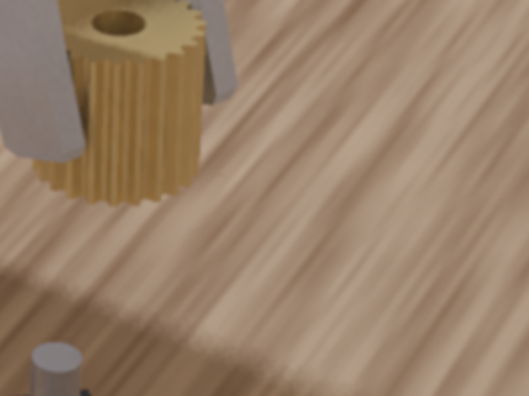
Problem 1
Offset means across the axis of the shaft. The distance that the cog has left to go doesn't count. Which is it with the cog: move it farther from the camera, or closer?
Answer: Move it closer to the camera, 6.1 mm.
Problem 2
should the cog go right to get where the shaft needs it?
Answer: no
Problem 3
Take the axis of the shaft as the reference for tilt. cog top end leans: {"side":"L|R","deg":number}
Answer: {"side":"L","deg":2}
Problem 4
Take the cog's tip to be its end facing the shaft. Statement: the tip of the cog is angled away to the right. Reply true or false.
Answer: true
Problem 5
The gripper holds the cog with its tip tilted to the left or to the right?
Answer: The tip is tilted to the right.
